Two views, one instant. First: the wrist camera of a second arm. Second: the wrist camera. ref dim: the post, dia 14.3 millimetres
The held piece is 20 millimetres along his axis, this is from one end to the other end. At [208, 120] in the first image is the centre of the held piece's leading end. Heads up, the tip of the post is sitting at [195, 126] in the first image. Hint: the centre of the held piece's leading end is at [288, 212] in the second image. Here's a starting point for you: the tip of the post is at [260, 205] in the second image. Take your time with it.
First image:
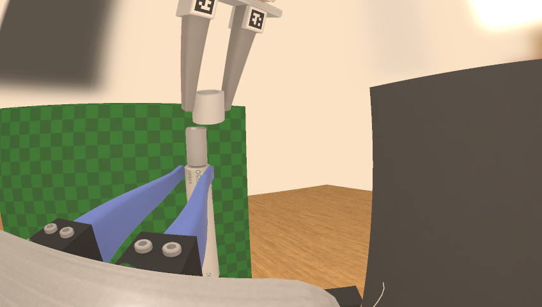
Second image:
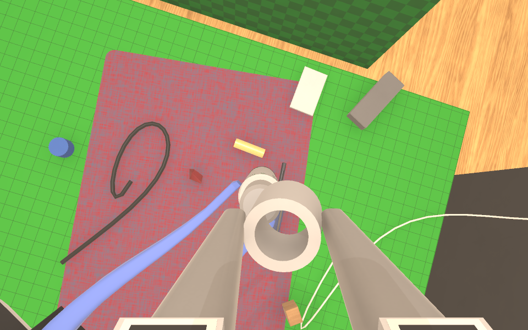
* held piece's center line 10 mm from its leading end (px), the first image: [208, 106]
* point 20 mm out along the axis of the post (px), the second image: [259, 214]
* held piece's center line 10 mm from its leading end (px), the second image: [284, 223]
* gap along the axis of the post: 4.2 mm
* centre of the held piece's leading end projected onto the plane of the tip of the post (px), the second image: [287, 210]
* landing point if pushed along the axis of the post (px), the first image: [208, 126]
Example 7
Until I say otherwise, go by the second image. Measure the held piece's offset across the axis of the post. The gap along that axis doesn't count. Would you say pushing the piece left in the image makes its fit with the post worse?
No
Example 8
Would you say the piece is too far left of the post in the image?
No
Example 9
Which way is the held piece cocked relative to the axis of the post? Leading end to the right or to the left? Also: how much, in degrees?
9° right
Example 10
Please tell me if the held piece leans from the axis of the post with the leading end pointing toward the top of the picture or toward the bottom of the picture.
up
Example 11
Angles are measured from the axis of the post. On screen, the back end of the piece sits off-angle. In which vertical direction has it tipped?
Down
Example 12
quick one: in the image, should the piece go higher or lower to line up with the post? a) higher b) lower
a
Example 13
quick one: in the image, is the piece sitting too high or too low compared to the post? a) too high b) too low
b
